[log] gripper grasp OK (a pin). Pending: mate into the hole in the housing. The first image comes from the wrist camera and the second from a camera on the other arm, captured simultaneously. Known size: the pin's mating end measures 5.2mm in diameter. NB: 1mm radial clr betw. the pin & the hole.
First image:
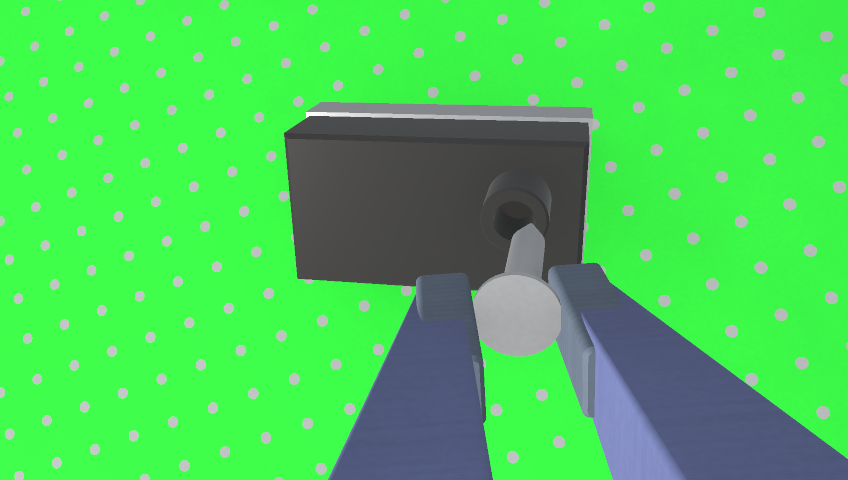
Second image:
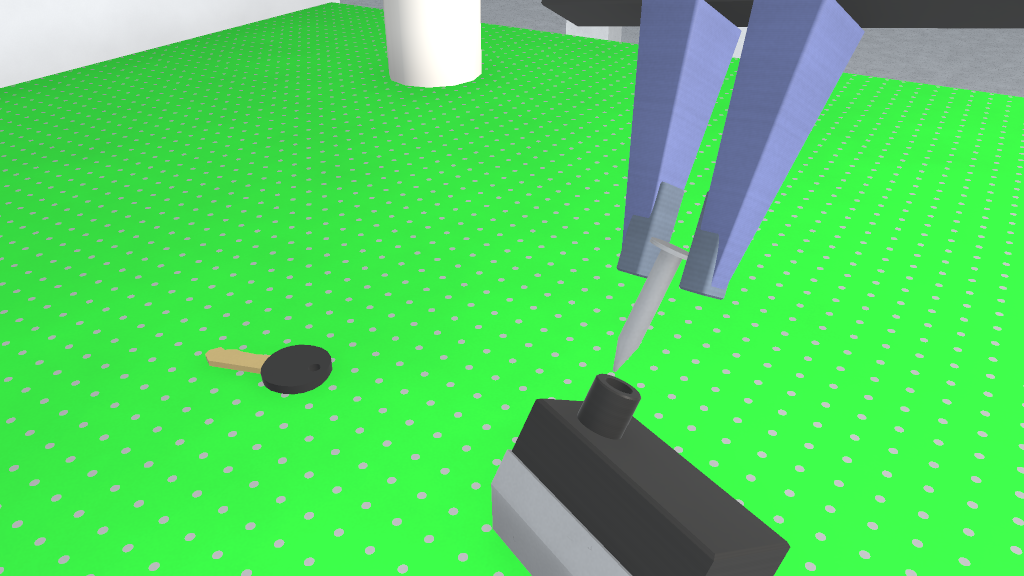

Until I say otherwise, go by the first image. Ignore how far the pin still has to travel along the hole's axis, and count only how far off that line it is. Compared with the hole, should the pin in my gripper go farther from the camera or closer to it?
It should go farther from the camera.

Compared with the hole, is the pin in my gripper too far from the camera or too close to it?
It's too close to the camera.

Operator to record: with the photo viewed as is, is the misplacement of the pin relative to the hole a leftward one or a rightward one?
Rightward
